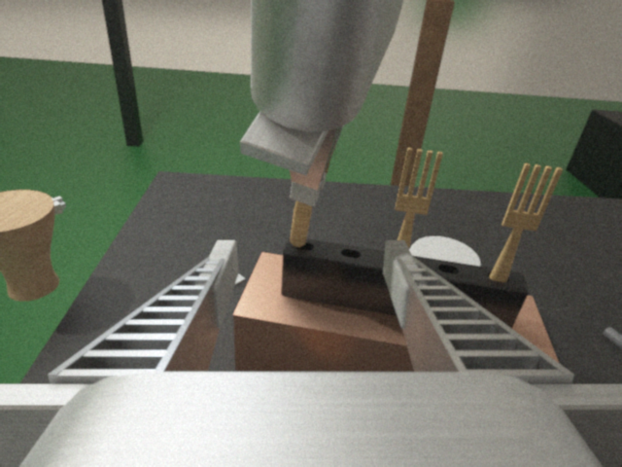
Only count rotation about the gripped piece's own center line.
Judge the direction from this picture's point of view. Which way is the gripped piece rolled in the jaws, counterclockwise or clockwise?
counterclockwise
